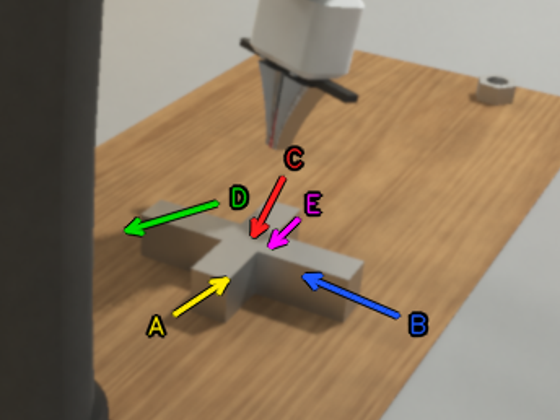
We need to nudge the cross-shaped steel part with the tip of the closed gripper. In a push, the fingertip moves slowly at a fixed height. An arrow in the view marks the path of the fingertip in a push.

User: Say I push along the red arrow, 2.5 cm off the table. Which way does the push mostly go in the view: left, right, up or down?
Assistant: down

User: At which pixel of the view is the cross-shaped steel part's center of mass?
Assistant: (247, 258)

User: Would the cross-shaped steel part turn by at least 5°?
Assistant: No
